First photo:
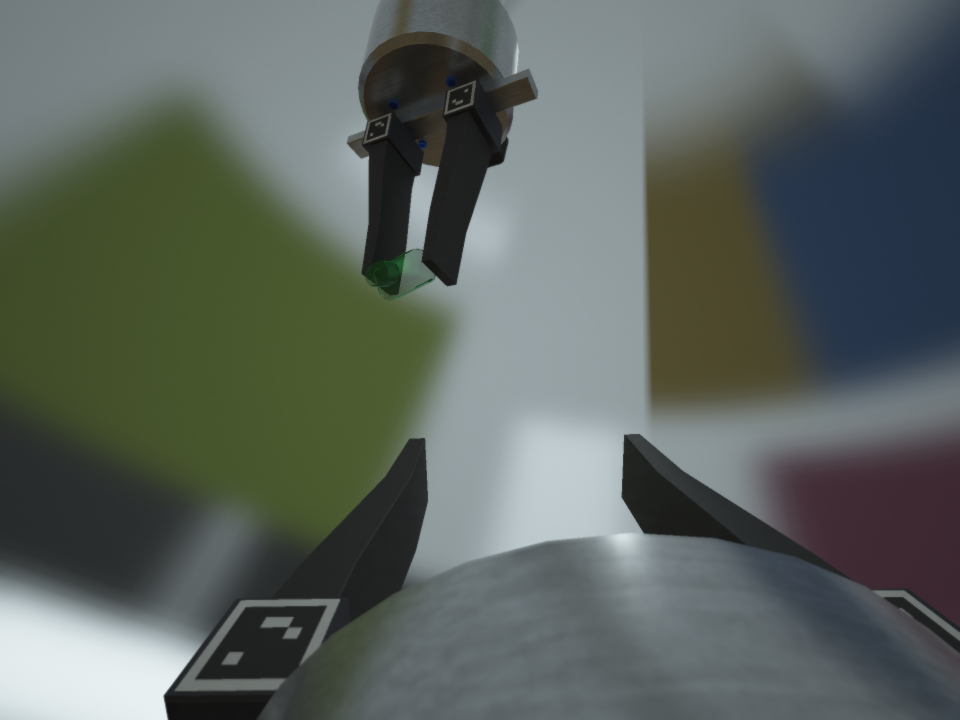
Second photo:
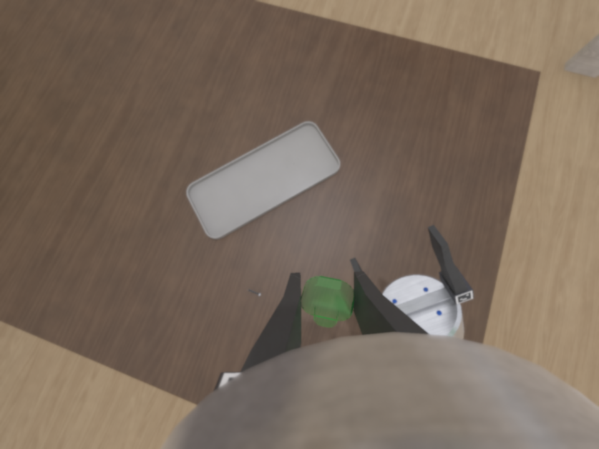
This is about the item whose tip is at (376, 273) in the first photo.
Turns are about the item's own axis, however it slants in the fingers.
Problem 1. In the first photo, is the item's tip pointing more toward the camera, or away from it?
toward
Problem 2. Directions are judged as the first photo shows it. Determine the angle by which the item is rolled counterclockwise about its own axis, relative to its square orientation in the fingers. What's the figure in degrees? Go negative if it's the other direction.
14
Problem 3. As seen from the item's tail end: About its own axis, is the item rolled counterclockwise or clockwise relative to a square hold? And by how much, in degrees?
clockwise, 14°
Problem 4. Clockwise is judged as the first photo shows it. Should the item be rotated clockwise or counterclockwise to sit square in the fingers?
clockwise
